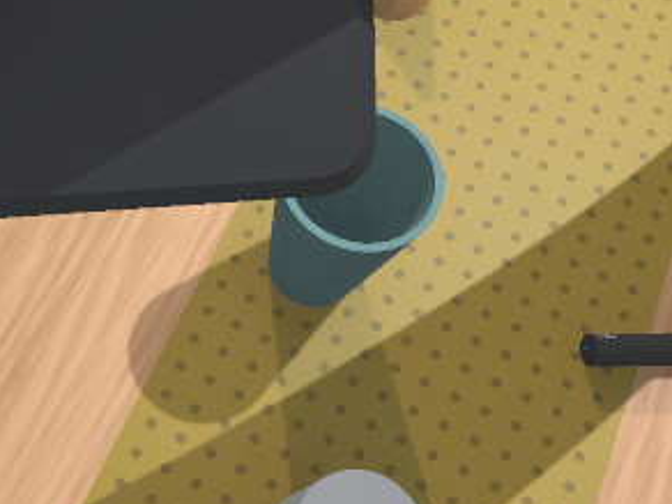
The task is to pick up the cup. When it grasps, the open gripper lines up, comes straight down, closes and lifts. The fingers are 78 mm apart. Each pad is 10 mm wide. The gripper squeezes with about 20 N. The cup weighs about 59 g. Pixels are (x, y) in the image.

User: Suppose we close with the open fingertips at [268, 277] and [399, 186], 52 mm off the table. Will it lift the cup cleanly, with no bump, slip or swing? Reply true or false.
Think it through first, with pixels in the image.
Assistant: Way in: clear.
The fingers overlap it by 51 mm from their tips.
Width at the pads: 61 mm
Once gripped, the pads press on it head-on.
Weight: about 59 g
Center of mass: [333, 226], 3 mm horizontally from the middle of where it's gripped
The pads can hold that.
Answer: true
